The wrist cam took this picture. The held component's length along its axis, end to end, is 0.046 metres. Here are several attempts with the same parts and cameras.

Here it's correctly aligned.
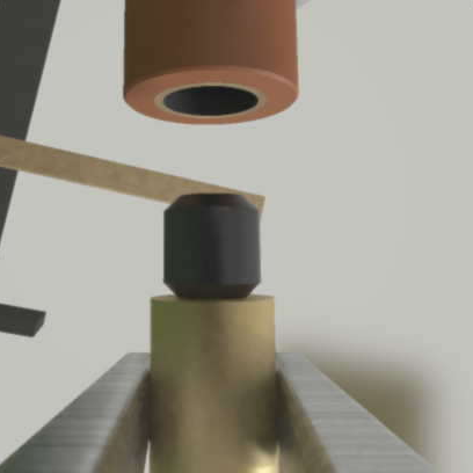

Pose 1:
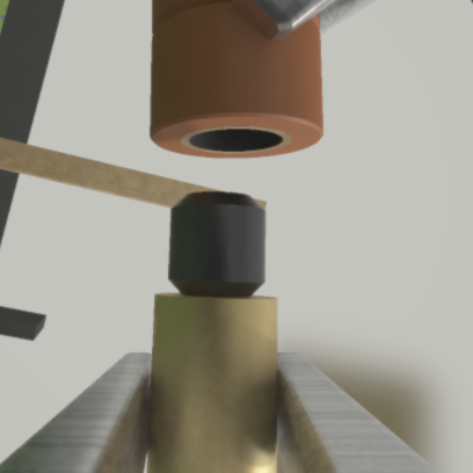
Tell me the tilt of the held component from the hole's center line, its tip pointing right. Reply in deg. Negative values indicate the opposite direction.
2
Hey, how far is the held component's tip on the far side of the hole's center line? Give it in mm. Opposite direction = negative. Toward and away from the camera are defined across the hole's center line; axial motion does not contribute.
-1
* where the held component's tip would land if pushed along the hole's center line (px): (218, 139)
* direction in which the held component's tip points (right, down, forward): [0.03, -0.99, 0.16]

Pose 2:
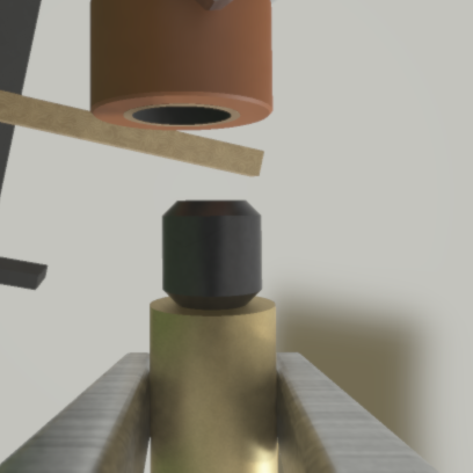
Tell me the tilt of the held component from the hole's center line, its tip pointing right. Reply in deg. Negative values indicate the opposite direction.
0
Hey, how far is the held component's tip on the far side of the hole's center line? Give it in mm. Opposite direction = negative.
-1
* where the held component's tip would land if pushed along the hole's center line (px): (210, 113)
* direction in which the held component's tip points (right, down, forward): [-0.01, -1.00, 0.04]

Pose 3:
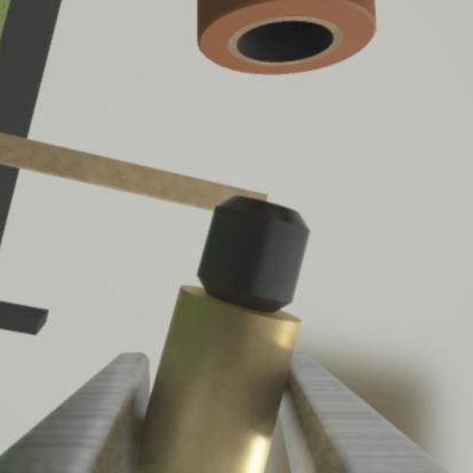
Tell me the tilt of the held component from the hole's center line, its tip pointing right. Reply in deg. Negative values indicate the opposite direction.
16
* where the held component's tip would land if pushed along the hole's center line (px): (262, 44)
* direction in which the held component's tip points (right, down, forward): [0.26, -0.96, 0.08]

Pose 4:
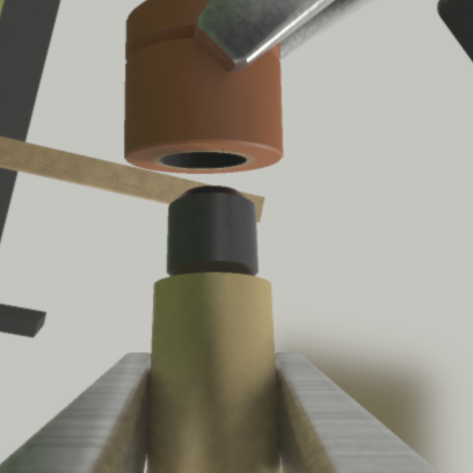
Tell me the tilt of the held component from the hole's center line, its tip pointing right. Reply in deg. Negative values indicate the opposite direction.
0
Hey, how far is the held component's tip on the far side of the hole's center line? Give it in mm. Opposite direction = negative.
-1
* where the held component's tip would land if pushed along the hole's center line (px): (211, 159)
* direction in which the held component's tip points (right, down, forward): [0.00, -0.93, 0.38]

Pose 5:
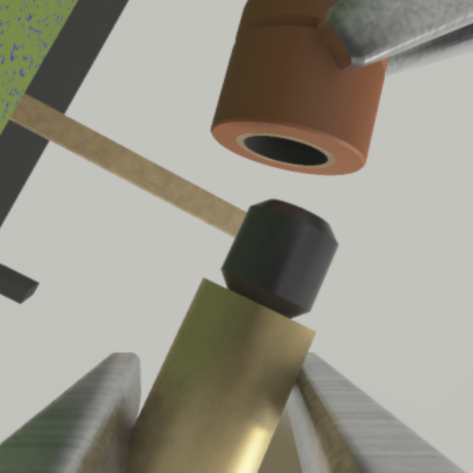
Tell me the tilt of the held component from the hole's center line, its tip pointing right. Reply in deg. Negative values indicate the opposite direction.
10
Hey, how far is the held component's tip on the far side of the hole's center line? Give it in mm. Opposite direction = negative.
-8
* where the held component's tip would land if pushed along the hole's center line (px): (315, 143)
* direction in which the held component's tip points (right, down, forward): [0.43, -0.89, 0.14]

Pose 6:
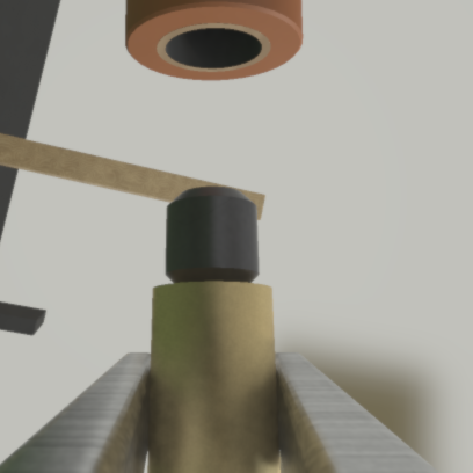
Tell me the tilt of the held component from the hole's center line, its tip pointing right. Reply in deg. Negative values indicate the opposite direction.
0
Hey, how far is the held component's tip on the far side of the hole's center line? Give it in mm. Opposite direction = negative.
6
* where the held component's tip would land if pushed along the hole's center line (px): (210, 66)
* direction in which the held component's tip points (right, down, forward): [0.00, -0.95, 0.30]

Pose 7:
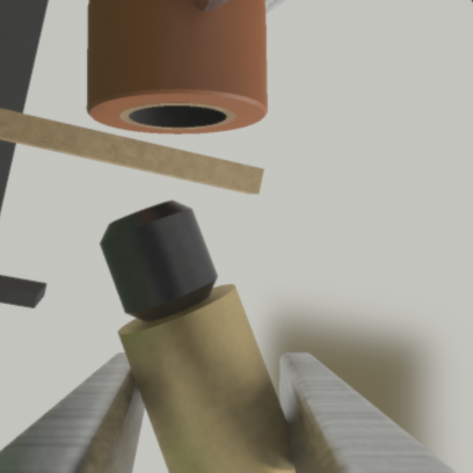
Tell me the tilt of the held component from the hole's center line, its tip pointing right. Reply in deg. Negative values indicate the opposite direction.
-20
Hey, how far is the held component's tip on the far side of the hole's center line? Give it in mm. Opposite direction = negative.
-1
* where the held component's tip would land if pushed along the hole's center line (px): (141, 115)
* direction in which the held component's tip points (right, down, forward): [-0.36, -0.93, 0.06]
